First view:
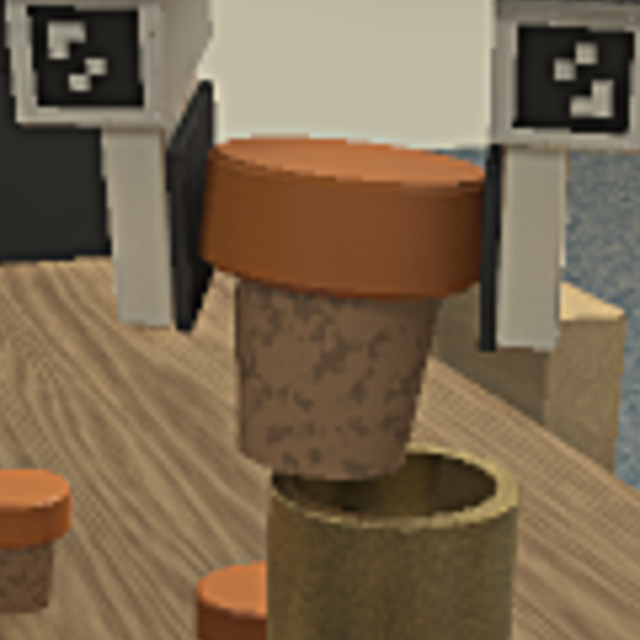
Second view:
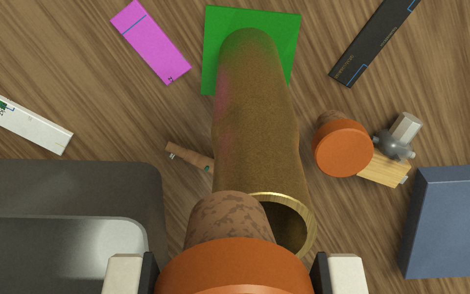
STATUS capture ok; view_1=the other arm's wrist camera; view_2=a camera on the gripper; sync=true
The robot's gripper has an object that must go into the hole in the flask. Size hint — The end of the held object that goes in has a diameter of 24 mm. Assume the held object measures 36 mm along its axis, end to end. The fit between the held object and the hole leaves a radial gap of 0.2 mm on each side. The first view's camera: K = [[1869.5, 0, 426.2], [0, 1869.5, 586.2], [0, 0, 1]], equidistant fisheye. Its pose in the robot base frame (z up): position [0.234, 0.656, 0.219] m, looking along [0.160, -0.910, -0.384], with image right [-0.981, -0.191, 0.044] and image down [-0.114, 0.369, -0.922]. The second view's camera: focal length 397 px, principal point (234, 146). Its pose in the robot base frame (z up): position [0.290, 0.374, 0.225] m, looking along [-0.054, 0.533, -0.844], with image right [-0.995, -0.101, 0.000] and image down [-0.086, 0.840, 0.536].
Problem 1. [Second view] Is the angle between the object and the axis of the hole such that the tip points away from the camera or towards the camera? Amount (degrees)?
Away, 1.7°

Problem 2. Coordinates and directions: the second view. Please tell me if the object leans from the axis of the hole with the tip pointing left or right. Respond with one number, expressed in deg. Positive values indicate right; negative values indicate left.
-3.9

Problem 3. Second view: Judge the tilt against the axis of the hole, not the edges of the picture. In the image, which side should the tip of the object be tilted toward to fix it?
Right

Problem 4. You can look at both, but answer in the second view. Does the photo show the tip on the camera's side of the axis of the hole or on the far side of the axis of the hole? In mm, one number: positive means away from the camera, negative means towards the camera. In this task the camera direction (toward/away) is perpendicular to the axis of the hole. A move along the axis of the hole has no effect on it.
-6.4

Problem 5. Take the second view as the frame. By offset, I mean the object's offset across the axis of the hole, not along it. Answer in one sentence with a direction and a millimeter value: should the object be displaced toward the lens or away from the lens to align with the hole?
It should be displaced 6.4 mm away from the lens.
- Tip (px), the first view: (321, 452)
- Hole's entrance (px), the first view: (394, 481)
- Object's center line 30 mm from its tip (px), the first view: (346, 209)
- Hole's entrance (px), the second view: (262, 235)
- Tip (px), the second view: (227, 221)
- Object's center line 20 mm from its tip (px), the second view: (232, 281)
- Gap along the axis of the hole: 0.9 mm
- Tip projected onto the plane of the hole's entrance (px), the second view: (227, 218)
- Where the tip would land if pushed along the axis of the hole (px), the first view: (321, 459)
